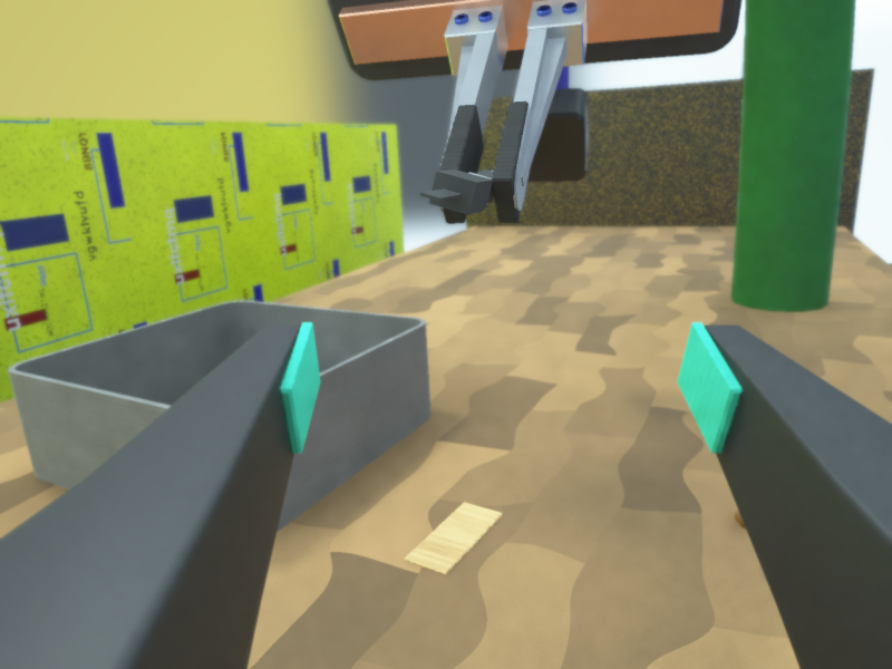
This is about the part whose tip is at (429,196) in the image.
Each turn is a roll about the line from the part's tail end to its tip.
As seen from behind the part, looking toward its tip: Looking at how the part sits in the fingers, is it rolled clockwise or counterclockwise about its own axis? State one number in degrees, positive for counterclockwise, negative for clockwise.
17

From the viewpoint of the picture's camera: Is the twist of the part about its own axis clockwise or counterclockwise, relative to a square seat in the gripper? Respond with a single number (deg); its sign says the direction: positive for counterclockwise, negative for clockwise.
-17

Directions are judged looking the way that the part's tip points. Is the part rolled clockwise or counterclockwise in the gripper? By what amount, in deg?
counterclockwise, 17°

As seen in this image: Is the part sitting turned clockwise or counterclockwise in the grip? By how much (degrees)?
clockwise, 17°
